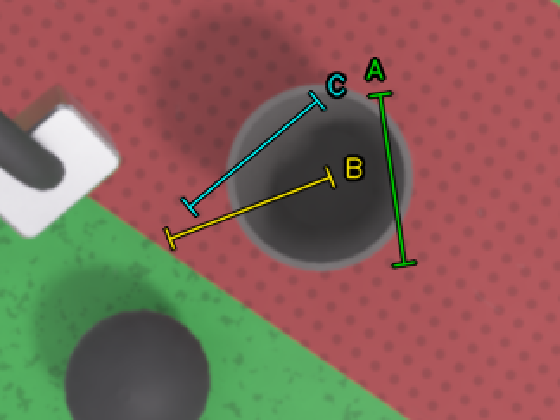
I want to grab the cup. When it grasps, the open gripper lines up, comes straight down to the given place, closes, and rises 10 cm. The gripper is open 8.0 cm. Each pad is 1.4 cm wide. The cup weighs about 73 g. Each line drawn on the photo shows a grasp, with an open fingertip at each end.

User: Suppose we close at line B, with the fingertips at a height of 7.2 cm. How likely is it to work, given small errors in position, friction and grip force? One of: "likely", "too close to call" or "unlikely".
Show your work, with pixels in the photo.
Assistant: Open fingertips: (169, 238) and (330, 177)
Way in: clear.
The fingers overlap it by 2.1 cm from their tips.
Width at the pads: 0.6 cm
Once gripped, the pads press on it about 15° from head-on.
Weight: about 73 g
Center of mass: (323, 178), 3.9 cm horizontally from the middle of where it's gripped
The pads can hold that.
Answer: likely
